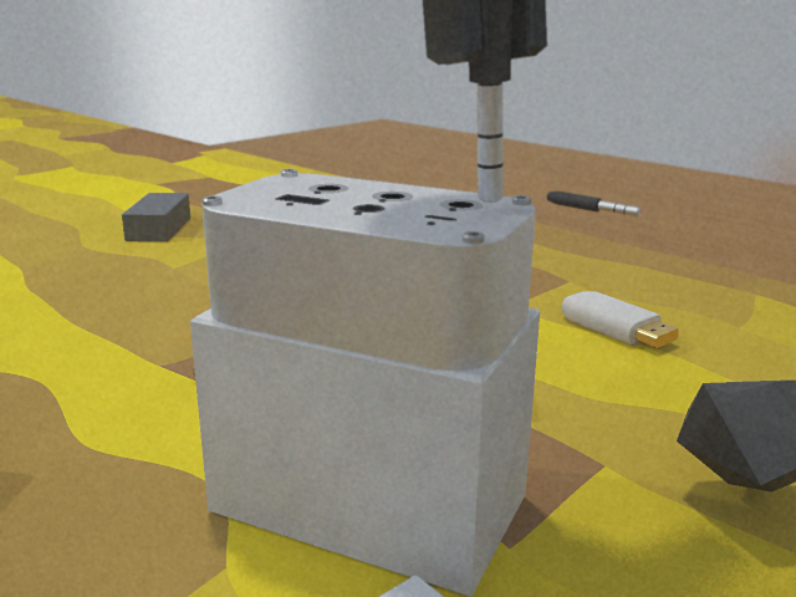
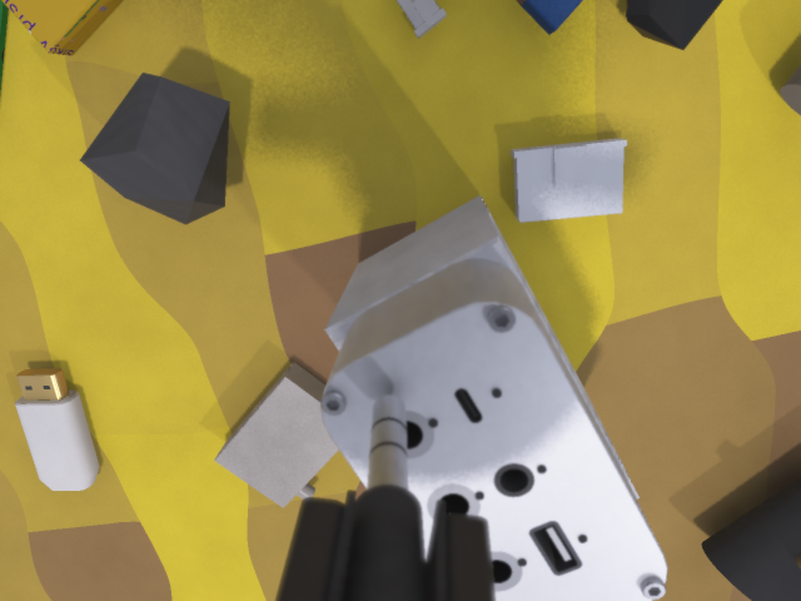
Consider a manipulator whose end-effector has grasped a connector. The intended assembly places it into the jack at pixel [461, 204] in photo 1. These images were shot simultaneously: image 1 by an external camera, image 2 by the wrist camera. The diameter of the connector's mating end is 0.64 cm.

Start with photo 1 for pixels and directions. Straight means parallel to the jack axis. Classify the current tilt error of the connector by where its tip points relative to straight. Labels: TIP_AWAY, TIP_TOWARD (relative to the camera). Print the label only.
TIP_AWAY

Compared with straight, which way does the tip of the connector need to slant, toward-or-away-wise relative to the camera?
Toward the camera

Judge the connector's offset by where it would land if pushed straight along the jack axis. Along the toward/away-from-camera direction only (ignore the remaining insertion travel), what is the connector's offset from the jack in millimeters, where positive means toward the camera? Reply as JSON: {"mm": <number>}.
{"mm": 3.8}

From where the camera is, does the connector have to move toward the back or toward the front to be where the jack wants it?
back

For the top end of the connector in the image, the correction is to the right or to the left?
right

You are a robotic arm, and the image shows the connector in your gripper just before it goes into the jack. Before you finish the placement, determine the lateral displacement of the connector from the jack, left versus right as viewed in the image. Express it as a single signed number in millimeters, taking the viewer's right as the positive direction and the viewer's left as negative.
+7.6 mm

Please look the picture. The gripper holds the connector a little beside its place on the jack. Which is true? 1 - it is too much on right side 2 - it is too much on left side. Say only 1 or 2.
1
